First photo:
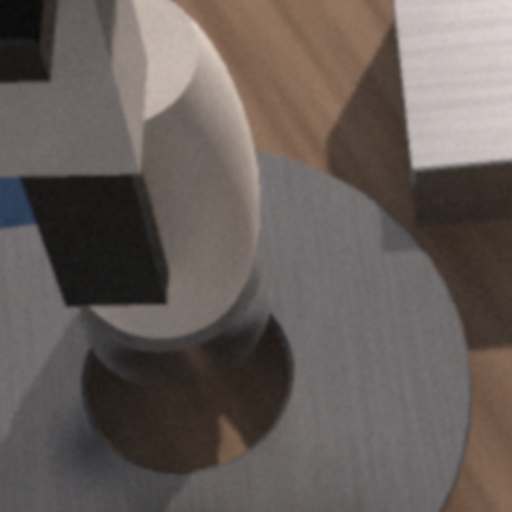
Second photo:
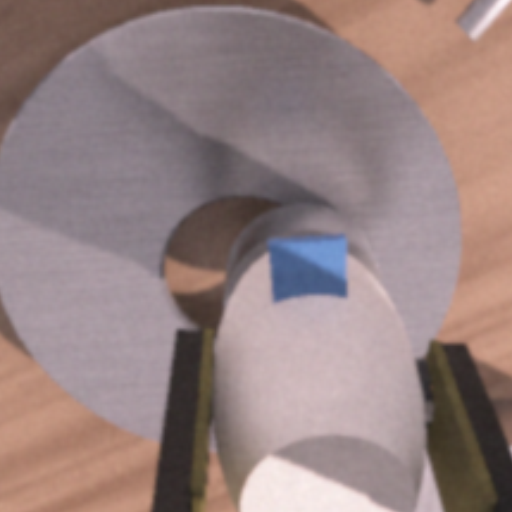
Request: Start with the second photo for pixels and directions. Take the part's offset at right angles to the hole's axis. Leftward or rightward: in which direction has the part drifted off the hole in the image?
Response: Rightward
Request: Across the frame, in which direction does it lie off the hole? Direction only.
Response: right
